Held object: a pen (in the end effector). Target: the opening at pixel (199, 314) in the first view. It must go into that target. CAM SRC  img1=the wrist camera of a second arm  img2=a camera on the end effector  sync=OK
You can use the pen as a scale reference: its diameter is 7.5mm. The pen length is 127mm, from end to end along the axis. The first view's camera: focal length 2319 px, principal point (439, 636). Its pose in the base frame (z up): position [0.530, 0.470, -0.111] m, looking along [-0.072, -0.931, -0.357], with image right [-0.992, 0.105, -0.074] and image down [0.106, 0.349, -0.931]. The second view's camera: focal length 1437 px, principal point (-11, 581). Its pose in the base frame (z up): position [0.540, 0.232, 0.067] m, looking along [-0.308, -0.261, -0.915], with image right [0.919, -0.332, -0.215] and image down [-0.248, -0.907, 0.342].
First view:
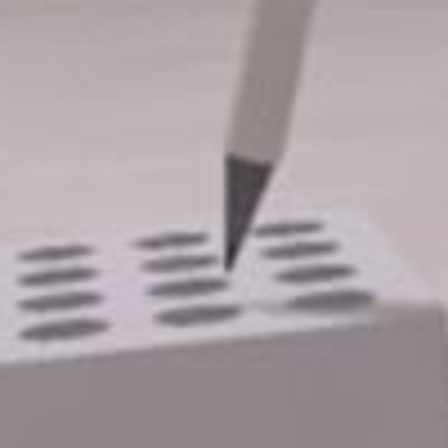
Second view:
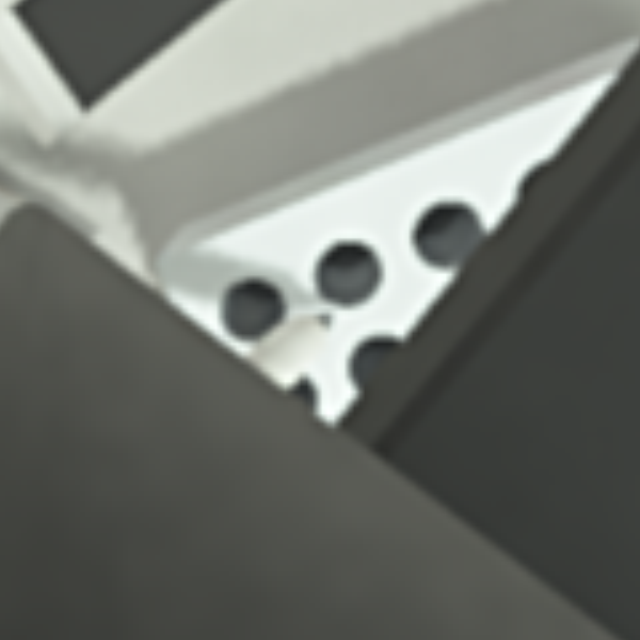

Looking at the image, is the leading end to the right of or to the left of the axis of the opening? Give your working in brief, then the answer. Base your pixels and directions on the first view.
Leading end at (227, 273), opening at (199, 314)
Gap along the axis ≈ 3.7 mm
Pushed straight in, it lands at (231, 303)
Its miss has a component of 32.9 px right
Scale that way ≈ 8.39 px/mm
Offset = 32.9 / 8.39 = 3.9 mm
Answer: Right
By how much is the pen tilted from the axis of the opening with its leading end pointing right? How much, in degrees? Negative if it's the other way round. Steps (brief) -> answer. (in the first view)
Leading end at (227, 273)
30 mm back along its center line: (278, 22)
If it were straight, that would be at (200, 16)
The difference has a component of 77.6 px right
At about 8.66 px/mm, that's 77.6 / 8.66 = 9.0 mm
Its rear end leans asin(9.0 / 30) = 17° that way, so its leading end points left
Answer: -17
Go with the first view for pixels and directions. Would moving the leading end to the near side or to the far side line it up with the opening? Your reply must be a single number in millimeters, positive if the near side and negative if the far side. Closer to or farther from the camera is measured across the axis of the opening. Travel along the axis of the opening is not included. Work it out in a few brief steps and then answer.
Leading end at (227, 273), opening at (199, 314)
Gap along the axis ≈ 3.7 mm
Pushed straight in, it lands at (231, 303)
Its miss has a component of 8.6 px to the far side
Scale that way ≈ 1.82 px/mm
Offset = 8.6 / 1.82 = 4.7 mm
Answer: 4.7
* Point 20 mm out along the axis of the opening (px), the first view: (180, 145)
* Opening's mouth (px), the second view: (348, 274)
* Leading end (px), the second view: (332, 314)
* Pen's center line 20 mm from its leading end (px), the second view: (292, 348)
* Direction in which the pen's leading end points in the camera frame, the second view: [0.48, -0.40, 0.78]
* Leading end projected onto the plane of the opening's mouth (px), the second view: (331, 310)
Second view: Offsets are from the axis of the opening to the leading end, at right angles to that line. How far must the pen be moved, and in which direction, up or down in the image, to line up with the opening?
5.8 mm up
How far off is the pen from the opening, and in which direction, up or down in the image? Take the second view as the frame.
5.8 mm down
